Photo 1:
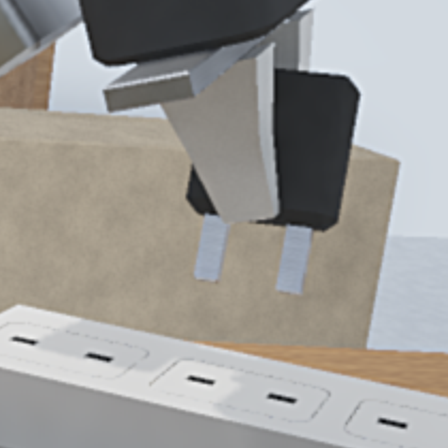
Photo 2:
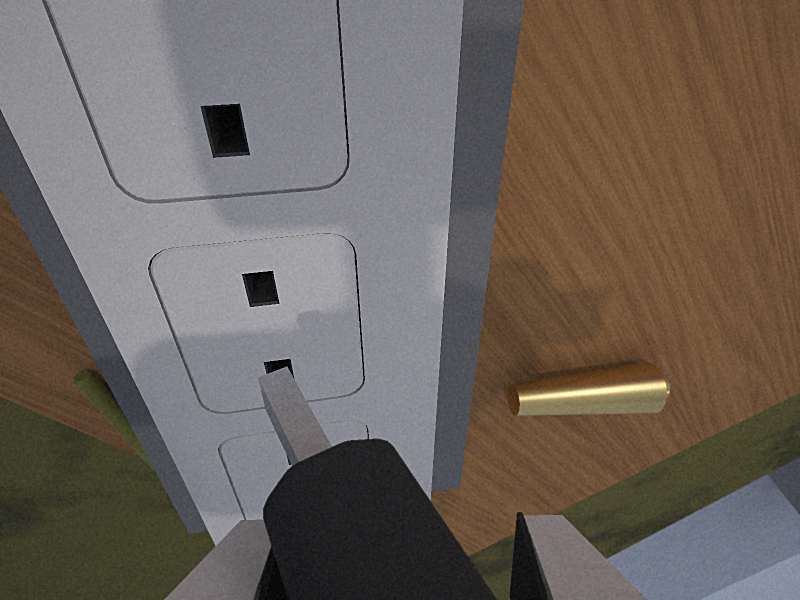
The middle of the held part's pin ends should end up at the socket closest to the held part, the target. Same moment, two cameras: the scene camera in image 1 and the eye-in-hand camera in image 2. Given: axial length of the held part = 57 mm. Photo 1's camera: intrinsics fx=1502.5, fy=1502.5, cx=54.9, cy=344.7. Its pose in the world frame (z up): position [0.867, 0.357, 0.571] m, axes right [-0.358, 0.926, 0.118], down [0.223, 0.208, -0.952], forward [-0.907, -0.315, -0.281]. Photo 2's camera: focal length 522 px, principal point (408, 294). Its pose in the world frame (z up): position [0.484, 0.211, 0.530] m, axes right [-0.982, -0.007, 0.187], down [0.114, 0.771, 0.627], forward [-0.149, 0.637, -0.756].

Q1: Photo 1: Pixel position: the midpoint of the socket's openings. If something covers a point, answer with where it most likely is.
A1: (241, 389)
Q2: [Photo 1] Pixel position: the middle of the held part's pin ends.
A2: (247, 287)
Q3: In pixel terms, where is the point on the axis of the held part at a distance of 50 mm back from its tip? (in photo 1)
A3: (281, 99)
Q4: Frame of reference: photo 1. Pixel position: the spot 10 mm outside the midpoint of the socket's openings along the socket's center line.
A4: (246, 352)
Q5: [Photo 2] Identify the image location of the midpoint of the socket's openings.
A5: (271, 334)
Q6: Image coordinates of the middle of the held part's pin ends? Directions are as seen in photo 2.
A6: (286, 437)
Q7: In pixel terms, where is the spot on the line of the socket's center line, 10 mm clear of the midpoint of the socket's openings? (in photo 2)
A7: (270, 373)
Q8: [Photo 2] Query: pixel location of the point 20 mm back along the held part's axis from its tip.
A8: (342, 553)
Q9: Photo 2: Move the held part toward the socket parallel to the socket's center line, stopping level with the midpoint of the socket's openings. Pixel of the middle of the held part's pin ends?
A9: (284, 319)
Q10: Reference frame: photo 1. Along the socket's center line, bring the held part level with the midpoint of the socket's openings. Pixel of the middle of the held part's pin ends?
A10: (231, 383)
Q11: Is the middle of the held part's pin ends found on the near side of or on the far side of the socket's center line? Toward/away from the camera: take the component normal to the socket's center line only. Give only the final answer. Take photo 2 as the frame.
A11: Near side
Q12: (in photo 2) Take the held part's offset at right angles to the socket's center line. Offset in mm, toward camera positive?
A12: 4 mm
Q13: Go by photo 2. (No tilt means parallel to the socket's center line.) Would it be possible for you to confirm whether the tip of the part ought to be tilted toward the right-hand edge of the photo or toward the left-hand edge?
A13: It ought to be tilted toward the right-hand edge.
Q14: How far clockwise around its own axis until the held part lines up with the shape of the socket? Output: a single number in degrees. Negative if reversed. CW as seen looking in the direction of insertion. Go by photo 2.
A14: -0.8
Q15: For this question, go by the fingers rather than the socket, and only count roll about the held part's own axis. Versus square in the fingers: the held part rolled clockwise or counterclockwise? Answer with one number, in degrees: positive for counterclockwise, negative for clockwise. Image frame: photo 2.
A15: 0.0
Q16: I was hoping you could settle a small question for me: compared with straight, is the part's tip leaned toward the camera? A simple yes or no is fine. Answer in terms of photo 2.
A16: No
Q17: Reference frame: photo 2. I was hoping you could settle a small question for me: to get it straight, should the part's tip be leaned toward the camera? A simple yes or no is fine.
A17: Yes
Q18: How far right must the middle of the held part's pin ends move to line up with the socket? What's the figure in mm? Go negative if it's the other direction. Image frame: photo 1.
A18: 3
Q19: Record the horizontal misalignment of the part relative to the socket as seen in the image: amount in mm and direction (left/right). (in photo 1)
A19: 3 mm left
